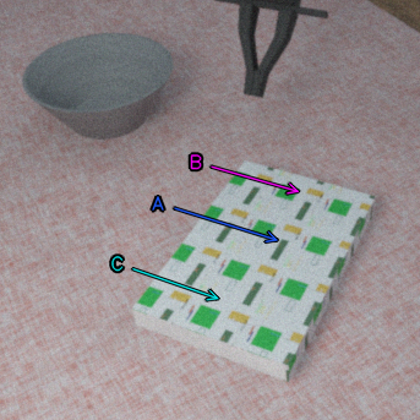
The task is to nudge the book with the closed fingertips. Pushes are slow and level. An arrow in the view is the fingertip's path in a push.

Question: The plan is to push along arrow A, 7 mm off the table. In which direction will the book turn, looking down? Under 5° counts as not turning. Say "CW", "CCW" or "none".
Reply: CW
